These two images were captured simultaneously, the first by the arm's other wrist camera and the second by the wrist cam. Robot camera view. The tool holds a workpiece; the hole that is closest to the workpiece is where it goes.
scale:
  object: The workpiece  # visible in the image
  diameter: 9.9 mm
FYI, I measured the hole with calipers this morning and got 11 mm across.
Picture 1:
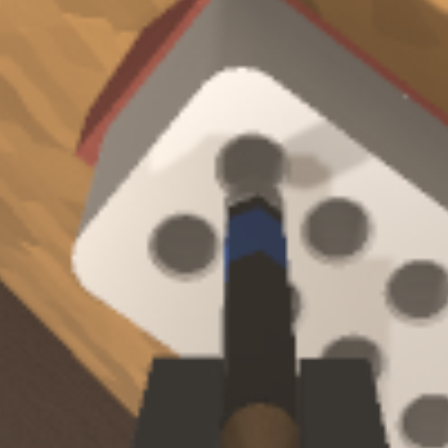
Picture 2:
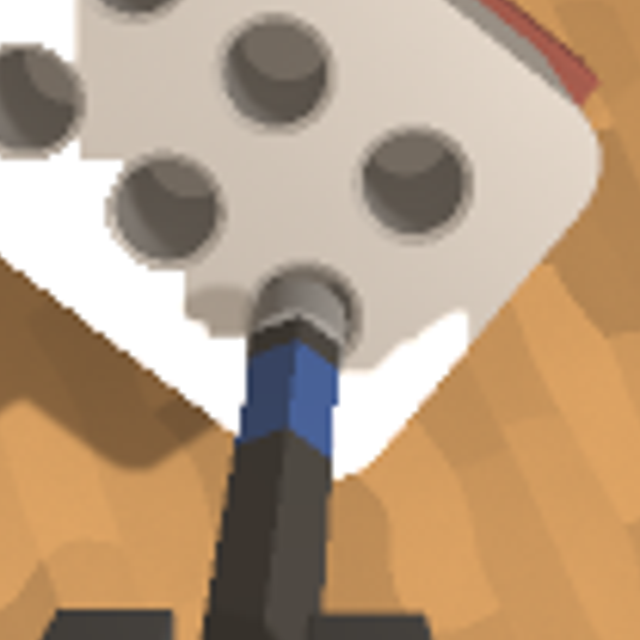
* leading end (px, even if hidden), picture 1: (253, 204)
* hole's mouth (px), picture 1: (252, 168)
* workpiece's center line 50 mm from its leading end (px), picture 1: (256, 308)
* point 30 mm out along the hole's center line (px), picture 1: (251, 240)
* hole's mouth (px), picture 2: (303, 319)
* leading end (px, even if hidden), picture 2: (298, 321)
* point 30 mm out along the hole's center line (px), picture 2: (295, 393)
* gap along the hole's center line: 10.5 mm
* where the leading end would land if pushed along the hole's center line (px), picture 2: (301, 298)
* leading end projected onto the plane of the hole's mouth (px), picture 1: (254, 180)
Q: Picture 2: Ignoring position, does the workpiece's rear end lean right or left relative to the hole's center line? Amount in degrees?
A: left, 0.9 deg
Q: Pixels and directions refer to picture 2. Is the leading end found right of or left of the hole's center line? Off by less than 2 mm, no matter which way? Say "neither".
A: neither
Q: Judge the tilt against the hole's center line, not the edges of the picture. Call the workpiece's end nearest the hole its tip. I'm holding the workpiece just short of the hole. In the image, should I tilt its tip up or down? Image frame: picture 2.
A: Down
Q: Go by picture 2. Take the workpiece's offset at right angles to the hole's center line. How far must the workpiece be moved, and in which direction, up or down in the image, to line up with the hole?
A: 2.3 mm down
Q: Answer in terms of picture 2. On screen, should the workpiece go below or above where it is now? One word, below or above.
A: below
